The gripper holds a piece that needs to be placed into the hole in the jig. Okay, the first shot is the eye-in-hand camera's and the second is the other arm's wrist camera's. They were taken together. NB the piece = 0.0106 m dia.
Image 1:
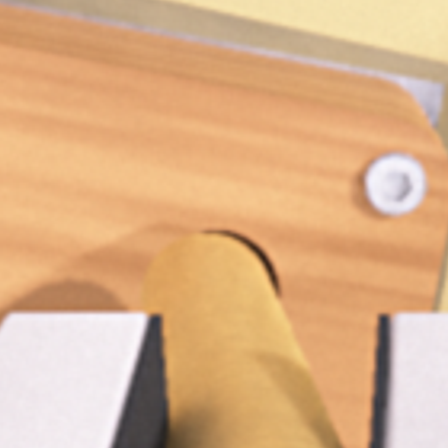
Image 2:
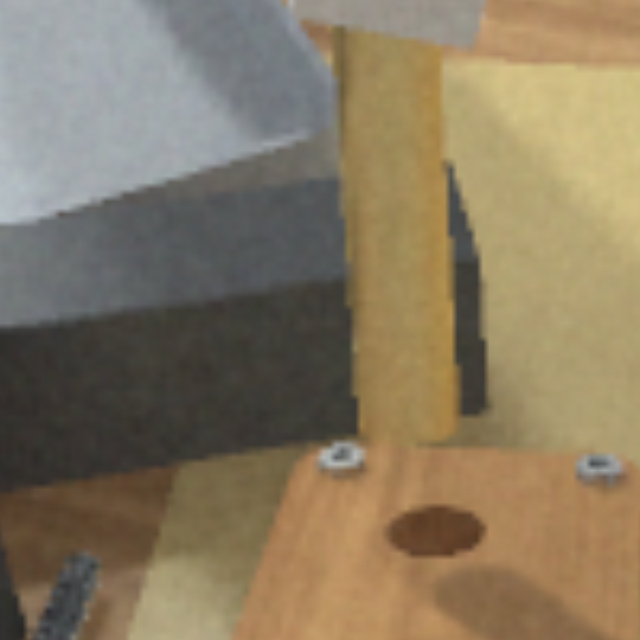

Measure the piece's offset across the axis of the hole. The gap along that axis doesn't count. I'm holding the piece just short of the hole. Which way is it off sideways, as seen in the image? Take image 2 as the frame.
Left.

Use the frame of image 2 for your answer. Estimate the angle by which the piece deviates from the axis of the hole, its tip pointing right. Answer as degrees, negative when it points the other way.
+1.5

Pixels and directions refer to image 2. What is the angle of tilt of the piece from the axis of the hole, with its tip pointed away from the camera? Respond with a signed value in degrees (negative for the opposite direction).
-4.8
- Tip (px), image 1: (206, 296)
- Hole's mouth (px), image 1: (217, 290)
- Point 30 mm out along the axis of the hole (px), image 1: (208, 379)
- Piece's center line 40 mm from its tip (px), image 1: (241, 422)
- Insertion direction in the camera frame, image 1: [-0.08, -0.28, 0.96]
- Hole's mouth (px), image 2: (435, 531)
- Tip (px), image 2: (409, 426)
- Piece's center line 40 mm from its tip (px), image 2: (387, 58)
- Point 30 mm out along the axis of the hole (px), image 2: (429, 282)
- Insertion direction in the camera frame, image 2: [-0.02, 0.89, 0.45]
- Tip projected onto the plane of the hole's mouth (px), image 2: (412, 535)
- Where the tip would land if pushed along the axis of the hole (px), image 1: (210, 262)

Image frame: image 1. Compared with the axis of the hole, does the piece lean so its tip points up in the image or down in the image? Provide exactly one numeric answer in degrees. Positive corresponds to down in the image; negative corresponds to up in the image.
+1.2
